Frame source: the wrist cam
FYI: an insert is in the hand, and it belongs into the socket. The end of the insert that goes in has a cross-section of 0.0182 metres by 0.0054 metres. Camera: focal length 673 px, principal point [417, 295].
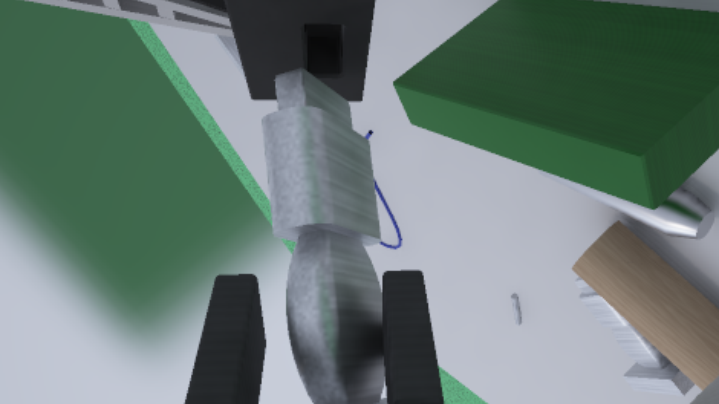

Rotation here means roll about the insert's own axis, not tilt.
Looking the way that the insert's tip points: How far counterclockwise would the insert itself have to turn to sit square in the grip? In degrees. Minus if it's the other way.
-26
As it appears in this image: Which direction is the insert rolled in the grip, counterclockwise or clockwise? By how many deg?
26 degrees counterclockwise
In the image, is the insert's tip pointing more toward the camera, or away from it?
Away
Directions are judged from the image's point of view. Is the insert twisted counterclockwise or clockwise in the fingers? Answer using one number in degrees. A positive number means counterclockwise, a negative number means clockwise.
26
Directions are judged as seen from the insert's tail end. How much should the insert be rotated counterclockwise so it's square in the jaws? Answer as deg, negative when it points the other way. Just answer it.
-26
